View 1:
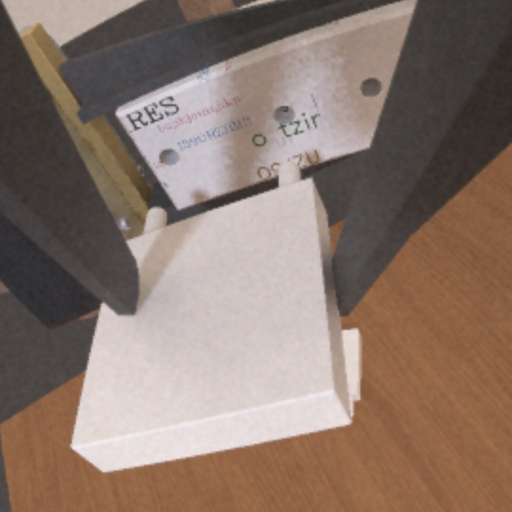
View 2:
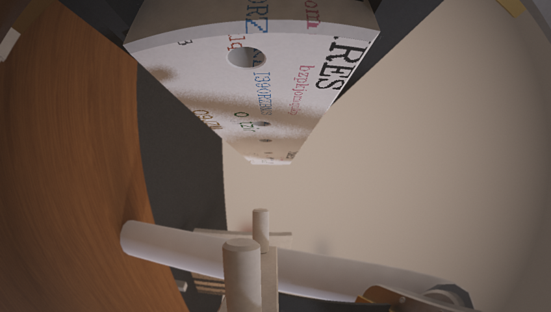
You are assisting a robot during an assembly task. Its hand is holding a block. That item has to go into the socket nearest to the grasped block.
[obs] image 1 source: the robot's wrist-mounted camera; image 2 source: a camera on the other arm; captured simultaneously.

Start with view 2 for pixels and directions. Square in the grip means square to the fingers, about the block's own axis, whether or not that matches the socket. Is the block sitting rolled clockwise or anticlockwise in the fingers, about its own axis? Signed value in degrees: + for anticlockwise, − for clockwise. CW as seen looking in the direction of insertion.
23
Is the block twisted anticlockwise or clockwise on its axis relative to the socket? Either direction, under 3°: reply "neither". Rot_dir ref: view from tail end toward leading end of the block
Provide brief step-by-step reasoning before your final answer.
Across its leading end, its midline runs from (243, 218) to (265, 219)
Matched to the socket, that would run from (243, 218) to (265, 219)
So it's rolled about 0°
=> neither
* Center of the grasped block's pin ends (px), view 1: (220, 191)
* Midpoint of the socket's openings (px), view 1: (225, 136)
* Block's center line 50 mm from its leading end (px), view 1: (209, 332)
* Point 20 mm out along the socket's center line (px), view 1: (222, 172)
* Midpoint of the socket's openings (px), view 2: (256, 102)
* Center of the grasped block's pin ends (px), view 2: (254, 219)
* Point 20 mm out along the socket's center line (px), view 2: (254, 180)
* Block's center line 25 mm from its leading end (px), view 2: (256, 305)
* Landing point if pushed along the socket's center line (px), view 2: (256, 102)
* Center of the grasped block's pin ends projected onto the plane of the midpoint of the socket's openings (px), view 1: (225, 136)
